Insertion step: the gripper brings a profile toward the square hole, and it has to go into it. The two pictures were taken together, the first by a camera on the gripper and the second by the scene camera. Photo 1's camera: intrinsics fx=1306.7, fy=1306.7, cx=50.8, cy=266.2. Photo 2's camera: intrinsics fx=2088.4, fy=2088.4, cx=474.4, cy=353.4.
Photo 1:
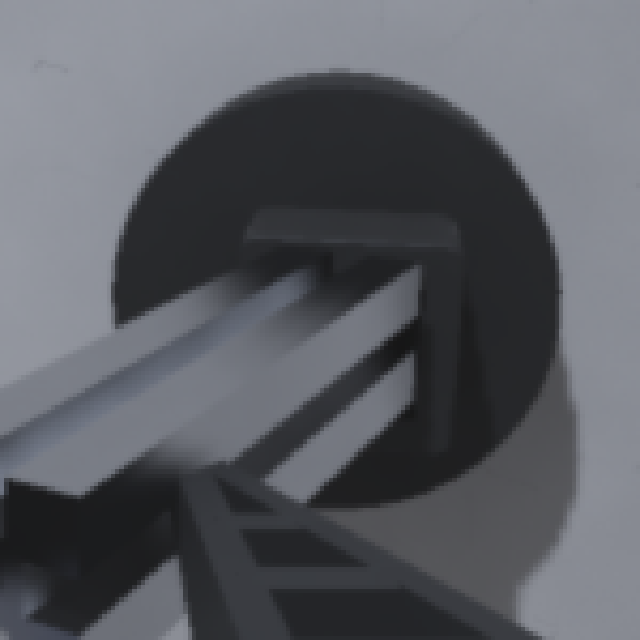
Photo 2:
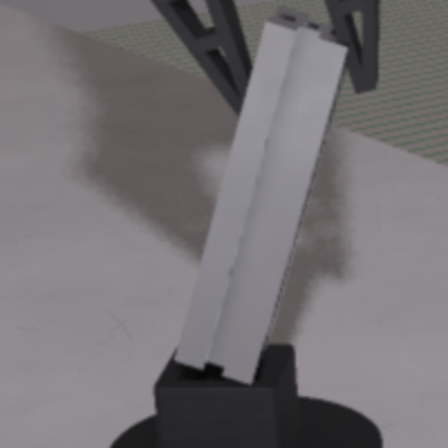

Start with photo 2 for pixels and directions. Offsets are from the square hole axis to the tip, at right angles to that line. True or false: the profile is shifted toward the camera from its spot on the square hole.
True
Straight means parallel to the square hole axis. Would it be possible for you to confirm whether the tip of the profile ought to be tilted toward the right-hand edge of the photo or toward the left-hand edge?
It ought to be tilted toward the right-hand edge.
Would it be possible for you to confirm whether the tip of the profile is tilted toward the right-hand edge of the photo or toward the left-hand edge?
It is tilted toward the left-hand edge.
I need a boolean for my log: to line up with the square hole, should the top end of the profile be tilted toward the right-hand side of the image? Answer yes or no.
no
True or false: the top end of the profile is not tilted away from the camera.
True
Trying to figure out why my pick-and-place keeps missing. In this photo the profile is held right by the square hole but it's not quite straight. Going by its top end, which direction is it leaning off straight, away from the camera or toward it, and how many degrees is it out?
Toward the camera, 4°
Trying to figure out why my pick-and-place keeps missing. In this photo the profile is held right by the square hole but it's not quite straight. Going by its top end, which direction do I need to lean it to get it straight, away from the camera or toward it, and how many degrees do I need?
Away from the camera, 4°
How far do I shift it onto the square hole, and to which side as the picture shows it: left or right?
1.1 mm to the right
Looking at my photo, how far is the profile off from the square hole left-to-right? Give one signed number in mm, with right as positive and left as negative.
-1.1 mm
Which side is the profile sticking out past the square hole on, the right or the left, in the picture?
left
